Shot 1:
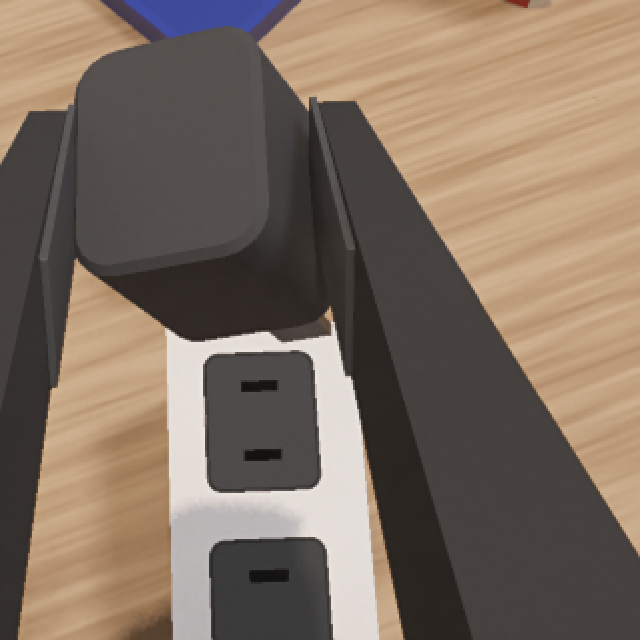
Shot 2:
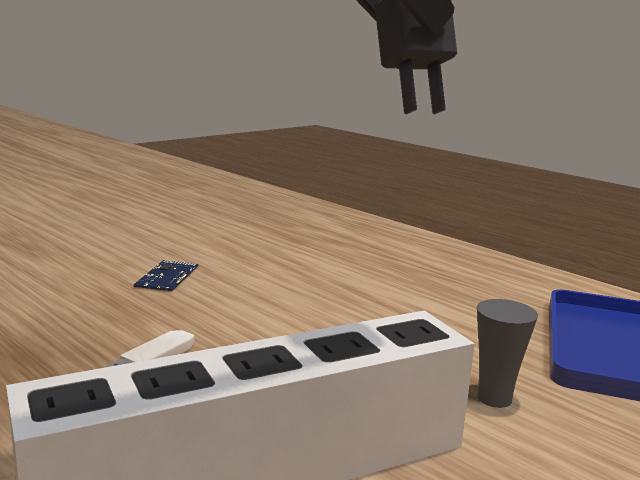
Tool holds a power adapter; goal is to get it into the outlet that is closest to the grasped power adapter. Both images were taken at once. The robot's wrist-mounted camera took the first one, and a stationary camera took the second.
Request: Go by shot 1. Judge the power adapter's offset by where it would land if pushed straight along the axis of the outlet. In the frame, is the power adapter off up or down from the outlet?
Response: down
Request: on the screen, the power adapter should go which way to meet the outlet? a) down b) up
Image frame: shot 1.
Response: b
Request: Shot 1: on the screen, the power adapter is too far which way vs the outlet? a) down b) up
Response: a
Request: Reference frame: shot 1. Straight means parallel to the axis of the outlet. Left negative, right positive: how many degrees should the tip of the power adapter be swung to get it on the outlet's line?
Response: -21.8°
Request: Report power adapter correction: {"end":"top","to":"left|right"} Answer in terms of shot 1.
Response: {"end":"top","to":"right"}
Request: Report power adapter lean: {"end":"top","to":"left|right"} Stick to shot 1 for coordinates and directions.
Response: {"end":"top","to":"left"}
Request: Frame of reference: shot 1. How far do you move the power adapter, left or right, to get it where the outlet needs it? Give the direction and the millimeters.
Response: 2.4 mm left
